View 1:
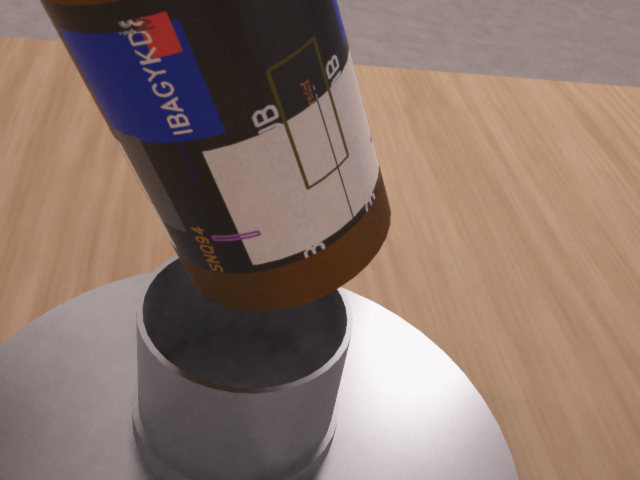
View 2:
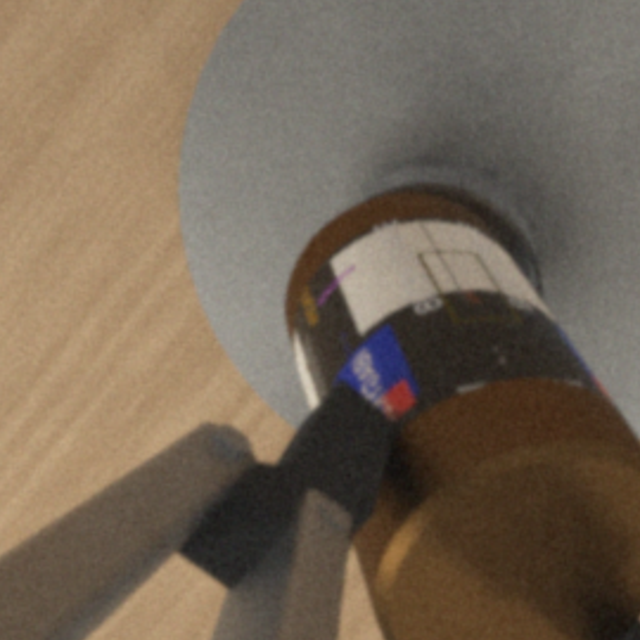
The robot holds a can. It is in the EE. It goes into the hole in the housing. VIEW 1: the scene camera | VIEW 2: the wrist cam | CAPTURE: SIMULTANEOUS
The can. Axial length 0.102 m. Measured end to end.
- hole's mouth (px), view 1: (246, 308)
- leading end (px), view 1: (288, 236)
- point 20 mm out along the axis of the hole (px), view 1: (252, 255)
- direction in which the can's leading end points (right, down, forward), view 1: [0.25, 0.72, 0.65]
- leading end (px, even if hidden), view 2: (398, 299)
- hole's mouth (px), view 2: (430, 299)
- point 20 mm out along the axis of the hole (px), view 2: (426, 318)
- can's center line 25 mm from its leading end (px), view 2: (424, 351)
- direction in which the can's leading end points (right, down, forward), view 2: [-0.31, -0.60, 0.74]
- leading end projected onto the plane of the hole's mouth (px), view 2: (406, 275)
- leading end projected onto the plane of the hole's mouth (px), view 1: (278, 310)
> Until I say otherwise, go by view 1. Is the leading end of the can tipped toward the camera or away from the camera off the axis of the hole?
away
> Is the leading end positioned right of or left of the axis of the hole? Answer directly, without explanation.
right
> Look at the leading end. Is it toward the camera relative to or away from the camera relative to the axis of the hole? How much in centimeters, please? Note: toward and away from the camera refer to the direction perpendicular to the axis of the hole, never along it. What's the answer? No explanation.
away, 0.08 cm
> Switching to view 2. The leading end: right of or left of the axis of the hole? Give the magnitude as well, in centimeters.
left, 0.63 cm
